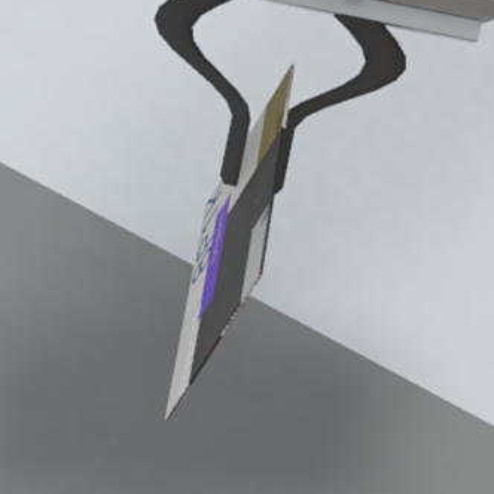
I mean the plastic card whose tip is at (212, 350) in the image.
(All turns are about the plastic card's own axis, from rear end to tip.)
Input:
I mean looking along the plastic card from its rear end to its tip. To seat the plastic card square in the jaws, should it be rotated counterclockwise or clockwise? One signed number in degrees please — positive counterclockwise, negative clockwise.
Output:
-15
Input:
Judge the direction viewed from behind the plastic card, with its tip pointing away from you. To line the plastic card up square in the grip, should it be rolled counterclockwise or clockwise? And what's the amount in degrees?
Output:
clockwise, 15°
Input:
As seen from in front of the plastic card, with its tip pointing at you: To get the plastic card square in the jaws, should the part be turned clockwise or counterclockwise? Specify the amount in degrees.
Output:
counterclockwise, 15°
